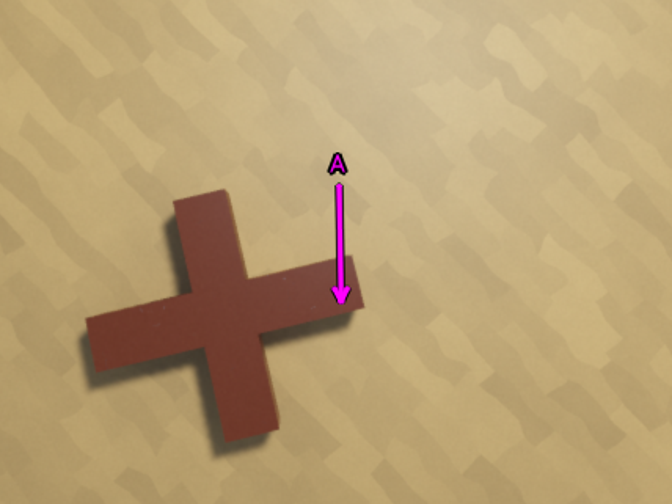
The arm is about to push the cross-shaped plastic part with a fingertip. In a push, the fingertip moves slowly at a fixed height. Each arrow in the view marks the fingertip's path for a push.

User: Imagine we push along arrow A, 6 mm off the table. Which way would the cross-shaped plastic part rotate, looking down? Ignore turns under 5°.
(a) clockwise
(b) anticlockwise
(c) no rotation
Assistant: a
